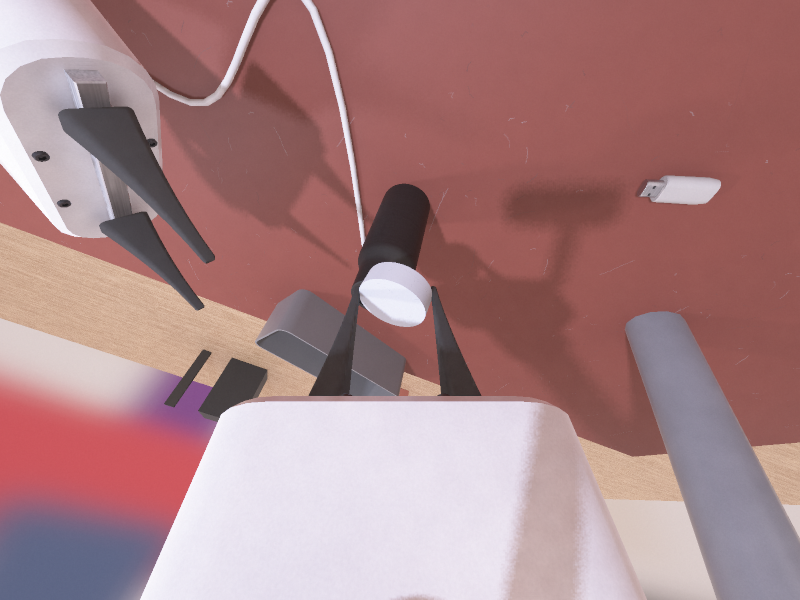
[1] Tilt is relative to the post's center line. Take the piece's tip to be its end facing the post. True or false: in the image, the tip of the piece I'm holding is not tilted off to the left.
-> True

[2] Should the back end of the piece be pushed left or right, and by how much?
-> Right, 9°

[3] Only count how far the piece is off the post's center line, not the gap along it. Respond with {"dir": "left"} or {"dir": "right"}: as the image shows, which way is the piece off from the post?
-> {"dir": "right"}

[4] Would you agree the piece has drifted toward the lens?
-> Yes

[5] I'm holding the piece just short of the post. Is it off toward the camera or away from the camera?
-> It's off toward the camera.

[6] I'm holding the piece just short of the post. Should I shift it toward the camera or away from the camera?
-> I should shift it away from the camera.
